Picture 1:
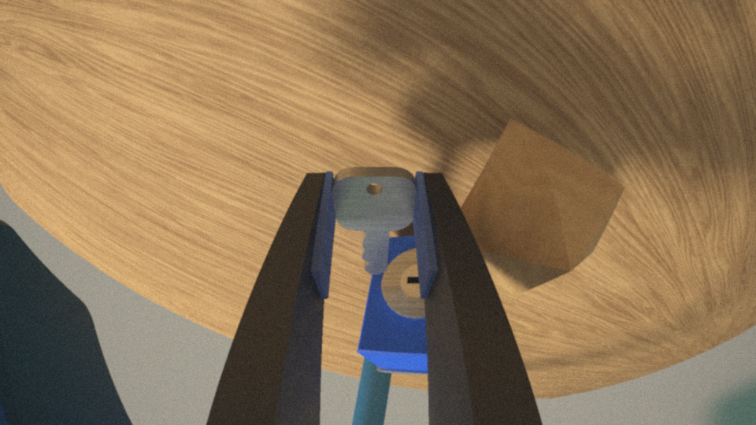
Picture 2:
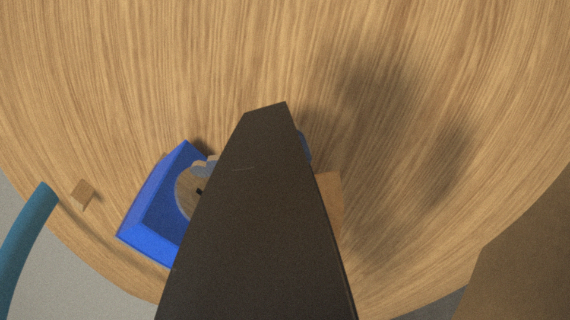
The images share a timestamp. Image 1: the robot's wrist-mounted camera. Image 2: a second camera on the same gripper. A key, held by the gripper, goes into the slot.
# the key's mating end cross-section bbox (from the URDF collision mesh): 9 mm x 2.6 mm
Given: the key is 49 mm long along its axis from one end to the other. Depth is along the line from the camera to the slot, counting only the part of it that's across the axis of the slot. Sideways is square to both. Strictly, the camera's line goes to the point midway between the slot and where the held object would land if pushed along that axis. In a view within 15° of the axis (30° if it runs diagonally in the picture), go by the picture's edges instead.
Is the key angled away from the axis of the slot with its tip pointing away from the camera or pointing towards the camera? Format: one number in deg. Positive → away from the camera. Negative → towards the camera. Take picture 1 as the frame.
+8
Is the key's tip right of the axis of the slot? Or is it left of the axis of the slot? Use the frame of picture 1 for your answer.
Left
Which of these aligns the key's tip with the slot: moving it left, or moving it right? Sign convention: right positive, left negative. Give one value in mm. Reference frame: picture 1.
+13.7
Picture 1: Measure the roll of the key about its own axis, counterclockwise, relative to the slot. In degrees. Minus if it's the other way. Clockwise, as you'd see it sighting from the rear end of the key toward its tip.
+9
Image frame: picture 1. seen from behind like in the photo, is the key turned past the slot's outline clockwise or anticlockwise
anticlockwise
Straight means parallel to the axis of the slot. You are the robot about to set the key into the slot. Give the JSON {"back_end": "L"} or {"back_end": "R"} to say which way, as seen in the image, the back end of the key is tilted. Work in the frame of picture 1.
{"back_end": "R"}
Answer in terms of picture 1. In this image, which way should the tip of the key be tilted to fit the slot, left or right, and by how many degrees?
Right, 16 degrees
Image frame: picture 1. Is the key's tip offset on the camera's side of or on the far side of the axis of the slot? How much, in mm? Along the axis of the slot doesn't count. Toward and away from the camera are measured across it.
Far side, 5.9 mm
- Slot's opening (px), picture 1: x=419, y=280
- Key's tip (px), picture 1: x=374, y=271
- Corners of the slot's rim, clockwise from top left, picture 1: x=407, y=276, x=431, y=276, x=430, y=283, x=406, y=283
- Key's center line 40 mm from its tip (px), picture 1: x=374, y=197
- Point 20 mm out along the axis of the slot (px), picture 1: x=408, y=252
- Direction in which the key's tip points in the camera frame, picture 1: [0.00, 0.65, 0.76]
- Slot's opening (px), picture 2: x=204, y=195
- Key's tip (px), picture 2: x=191, y=170
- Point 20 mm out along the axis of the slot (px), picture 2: x=232, y=180
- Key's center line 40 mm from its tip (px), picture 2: x=282, y=148
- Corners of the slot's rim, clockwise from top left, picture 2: x=197, y=187, x=212, y=198, x=210, y=203, x=195, y=192
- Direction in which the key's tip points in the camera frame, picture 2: [-0.95, 0.21, 0.24]
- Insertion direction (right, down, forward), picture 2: [-0.81, 0.41, 0.43]
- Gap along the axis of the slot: 10.5 mm
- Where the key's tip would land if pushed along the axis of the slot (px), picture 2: x=179, y=179
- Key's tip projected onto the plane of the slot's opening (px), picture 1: x=382, y=284
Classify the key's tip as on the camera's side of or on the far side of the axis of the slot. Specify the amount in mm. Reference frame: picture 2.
Camera's side, 8.4 mm
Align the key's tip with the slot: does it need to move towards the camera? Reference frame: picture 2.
No
